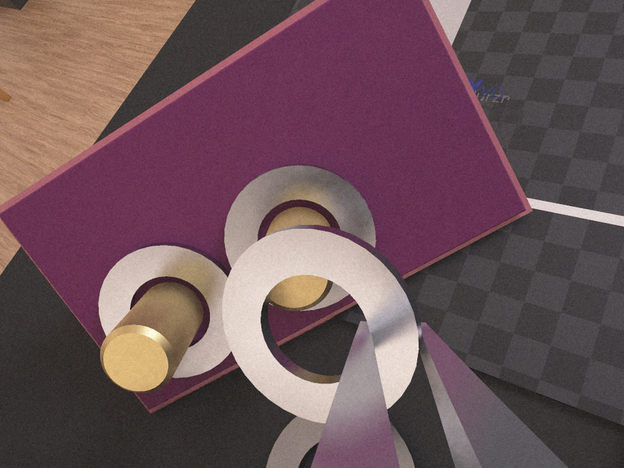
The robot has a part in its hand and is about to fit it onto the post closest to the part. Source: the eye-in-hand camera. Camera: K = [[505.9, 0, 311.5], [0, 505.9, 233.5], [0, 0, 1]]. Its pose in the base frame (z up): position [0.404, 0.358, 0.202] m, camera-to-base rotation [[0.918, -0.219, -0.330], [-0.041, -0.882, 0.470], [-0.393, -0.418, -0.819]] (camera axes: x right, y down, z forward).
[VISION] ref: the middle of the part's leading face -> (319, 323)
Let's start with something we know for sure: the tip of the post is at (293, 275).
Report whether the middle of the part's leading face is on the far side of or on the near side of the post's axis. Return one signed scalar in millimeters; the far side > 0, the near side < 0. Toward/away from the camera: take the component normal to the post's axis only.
+7
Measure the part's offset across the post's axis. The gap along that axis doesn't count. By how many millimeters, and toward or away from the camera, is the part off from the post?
7 mm away from the camera.
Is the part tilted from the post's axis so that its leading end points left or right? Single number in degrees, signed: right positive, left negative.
+20
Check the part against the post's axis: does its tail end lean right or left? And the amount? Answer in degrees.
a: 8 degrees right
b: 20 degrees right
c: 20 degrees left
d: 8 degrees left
c
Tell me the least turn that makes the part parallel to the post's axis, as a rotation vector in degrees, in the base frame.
[6, 15, 13]
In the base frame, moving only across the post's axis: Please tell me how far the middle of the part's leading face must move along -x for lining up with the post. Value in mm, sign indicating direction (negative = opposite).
+5
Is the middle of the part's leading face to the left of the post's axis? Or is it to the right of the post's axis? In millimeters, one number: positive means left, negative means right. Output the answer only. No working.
-9
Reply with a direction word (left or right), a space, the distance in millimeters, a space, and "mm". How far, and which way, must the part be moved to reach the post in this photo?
left 9 mm
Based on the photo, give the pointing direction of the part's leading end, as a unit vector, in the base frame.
[0.11, 0.63, -0.77]
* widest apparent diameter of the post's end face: 69 px
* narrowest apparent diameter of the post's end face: 65 px
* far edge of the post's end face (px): (290, 307)
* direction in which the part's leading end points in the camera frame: [0.38, -0.25, 0.89]
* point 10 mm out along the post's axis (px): (290, 287)
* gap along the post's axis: 17 mm
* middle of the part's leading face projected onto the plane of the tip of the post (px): (319, 300)
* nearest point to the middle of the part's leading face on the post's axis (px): (289, 296)
